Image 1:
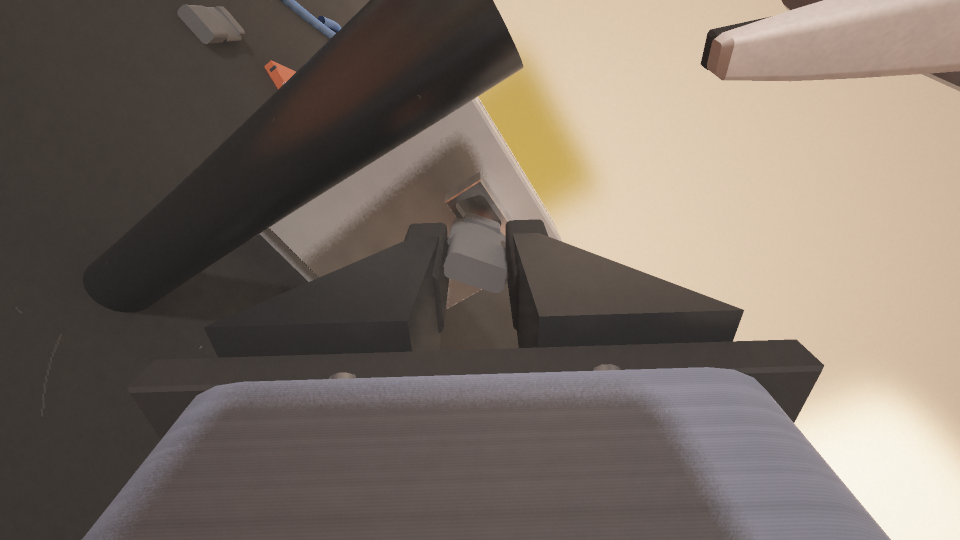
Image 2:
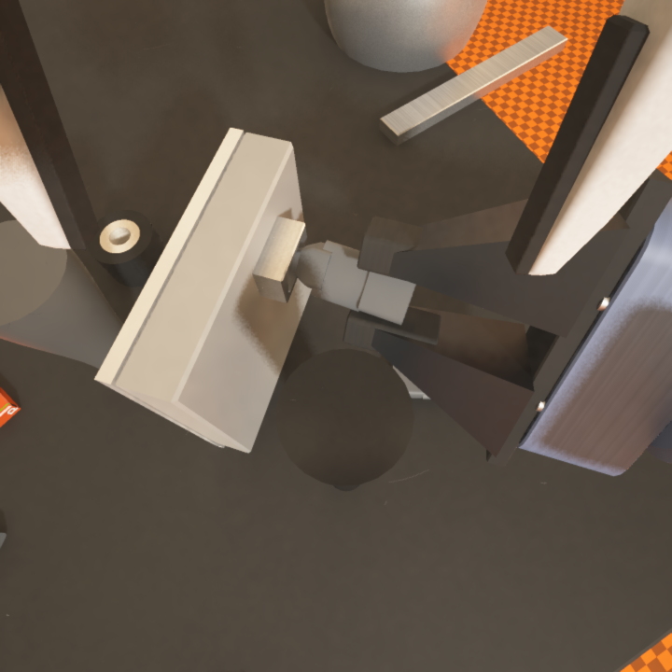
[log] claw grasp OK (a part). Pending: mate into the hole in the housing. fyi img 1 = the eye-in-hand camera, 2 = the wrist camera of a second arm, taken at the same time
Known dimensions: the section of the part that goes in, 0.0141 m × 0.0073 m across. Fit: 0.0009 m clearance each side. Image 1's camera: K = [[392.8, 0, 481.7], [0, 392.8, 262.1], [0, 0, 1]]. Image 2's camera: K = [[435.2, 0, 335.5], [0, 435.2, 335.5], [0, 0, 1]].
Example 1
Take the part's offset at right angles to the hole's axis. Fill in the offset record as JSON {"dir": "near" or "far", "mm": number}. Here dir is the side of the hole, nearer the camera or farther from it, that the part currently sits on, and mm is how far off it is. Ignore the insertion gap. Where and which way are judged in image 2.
{"dir": "far", "mm": 2.0}

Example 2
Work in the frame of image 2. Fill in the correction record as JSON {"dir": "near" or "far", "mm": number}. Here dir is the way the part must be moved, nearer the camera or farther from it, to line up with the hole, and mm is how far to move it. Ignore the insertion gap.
{"dir": "near", "mm": 2.0}

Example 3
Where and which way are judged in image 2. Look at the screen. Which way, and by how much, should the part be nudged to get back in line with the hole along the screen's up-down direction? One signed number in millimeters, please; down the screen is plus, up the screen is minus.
+0.9 mm

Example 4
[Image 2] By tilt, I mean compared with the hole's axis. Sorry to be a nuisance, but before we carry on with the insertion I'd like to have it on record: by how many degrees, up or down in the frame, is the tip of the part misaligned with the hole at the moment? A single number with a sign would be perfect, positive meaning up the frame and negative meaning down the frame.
+4°

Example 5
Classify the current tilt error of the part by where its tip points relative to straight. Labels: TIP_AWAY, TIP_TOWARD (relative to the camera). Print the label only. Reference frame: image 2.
TIP_AWAY

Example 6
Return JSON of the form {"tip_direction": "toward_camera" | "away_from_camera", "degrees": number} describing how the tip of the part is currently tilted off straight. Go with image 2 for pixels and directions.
{"tip_direction": "away_from_camera", "degrees": 2}

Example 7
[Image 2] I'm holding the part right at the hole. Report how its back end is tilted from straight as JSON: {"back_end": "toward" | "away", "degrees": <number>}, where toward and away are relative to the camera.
{"back_end": "toward", "degrees": 2}
